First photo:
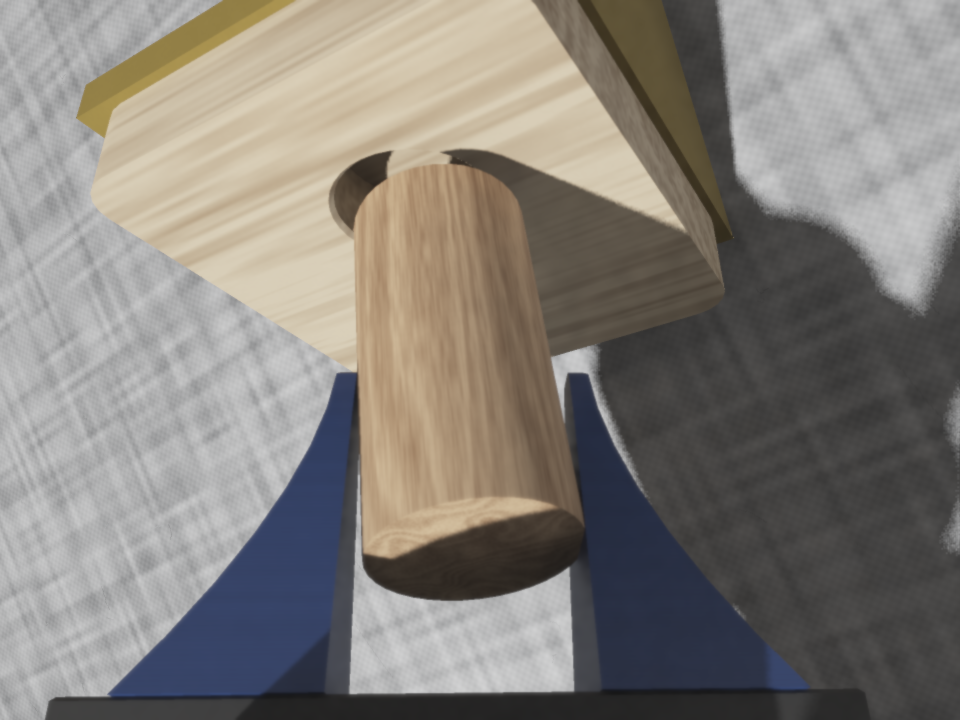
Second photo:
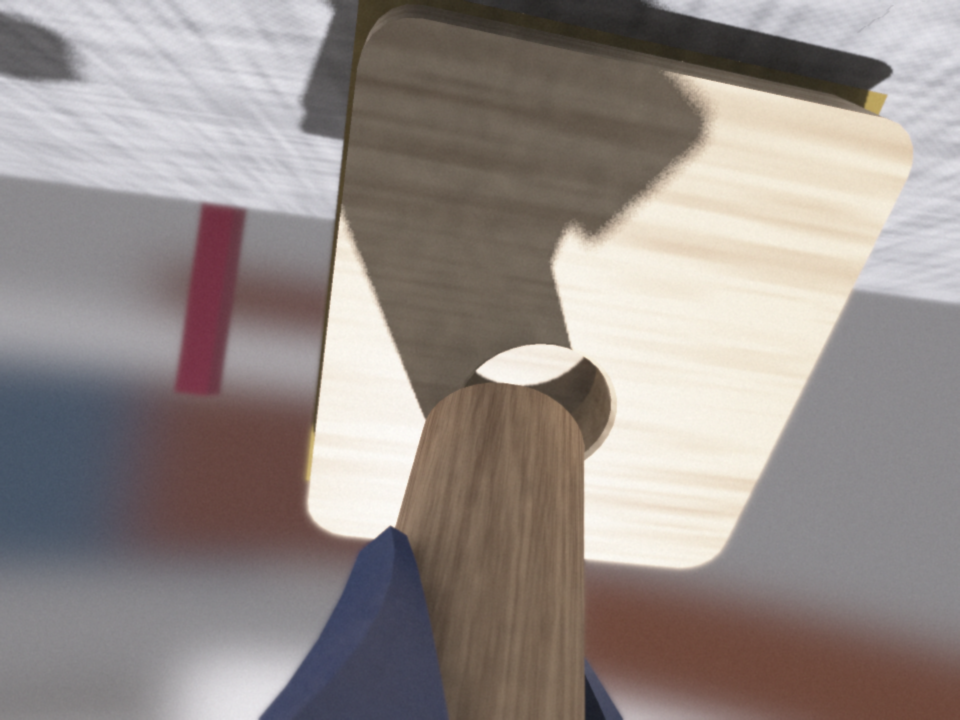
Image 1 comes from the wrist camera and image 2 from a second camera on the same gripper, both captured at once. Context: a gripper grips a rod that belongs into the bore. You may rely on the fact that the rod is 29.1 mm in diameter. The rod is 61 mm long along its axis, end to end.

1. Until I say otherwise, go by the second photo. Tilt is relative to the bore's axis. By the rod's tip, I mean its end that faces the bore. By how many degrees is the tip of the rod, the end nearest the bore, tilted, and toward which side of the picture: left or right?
11° to the right
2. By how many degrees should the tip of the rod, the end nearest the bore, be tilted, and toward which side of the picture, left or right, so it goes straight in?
11° to the left
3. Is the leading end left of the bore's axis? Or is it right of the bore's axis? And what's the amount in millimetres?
left, 7.2 mm
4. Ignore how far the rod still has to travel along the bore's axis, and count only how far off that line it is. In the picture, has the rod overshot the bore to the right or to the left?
It has overshot to the left.
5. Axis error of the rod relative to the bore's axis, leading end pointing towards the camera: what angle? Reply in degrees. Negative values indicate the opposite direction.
+1
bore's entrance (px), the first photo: [414, 208]
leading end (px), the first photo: [439, 231]
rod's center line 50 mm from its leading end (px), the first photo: [467, 483]
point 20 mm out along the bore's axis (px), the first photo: [411, 300]
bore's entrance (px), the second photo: [535, 414]
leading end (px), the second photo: [502, 449]
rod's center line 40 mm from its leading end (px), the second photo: [474, 645]
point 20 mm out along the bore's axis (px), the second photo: [551, 484]
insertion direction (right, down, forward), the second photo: [-0.07, -0.51, 0.86]
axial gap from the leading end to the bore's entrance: 9.3 mm
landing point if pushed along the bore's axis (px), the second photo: [497, 418]
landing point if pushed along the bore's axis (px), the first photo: [439, 188]
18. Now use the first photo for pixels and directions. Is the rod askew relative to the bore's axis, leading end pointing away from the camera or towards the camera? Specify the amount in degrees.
away, 10°
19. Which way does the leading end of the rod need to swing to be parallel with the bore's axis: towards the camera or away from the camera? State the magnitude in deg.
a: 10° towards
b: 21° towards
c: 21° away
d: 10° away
a
